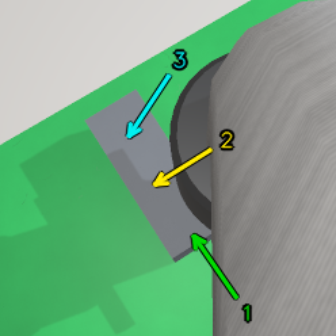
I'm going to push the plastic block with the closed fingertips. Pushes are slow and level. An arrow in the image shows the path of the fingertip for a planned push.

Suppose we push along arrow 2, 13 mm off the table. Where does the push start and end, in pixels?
From [210, 150] to [155, 184]

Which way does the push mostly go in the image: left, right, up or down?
left

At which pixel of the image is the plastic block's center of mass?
[156, 180]

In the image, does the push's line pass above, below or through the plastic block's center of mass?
Through it

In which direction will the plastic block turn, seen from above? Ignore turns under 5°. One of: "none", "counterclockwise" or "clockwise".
none
